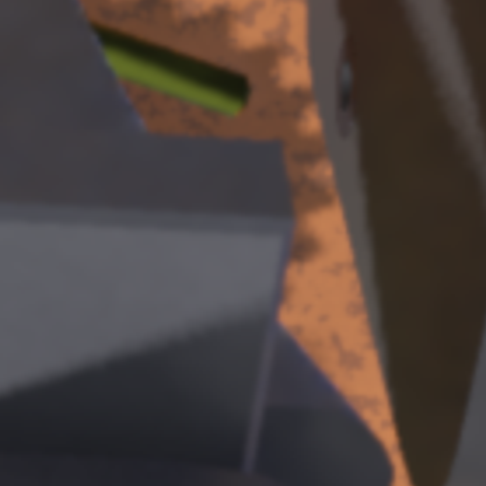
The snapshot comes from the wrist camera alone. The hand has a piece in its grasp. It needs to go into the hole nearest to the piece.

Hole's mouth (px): (346, 87)
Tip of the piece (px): (244, 97)
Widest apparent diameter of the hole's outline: 52 px
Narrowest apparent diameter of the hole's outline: 11 px
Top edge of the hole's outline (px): (347, 60)
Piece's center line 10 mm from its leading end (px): (139, 61)
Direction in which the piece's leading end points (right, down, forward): [0.92, 0.34, 0.19]
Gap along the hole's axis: 9 mm
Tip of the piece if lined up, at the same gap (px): (243, 81)
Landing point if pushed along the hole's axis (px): (347, 103)

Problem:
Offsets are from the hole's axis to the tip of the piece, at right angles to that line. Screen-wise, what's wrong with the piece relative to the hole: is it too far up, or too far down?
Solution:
It's too far down on the screen.

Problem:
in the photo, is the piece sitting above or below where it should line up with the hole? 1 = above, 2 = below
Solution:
2

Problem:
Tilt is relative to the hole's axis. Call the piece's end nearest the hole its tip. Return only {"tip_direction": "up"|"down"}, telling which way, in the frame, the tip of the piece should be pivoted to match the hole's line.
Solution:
{"tip_direction": "up"}

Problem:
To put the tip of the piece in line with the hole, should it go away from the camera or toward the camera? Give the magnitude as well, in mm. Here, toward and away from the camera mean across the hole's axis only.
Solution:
Away, 1 mm
